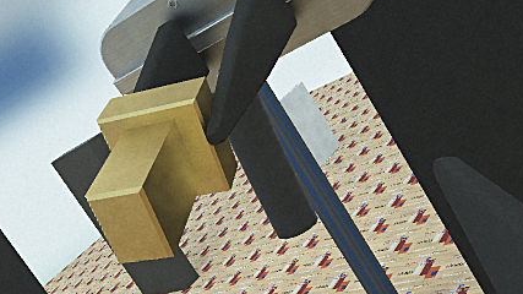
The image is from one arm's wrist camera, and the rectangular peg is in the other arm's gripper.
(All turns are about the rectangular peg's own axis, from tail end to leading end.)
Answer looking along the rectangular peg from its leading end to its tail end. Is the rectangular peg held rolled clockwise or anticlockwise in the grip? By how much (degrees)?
Clockwise, 15°
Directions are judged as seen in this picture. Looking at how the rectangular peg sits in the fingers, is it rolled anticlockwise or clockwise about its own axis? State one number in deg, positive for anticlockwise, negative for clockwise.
-15
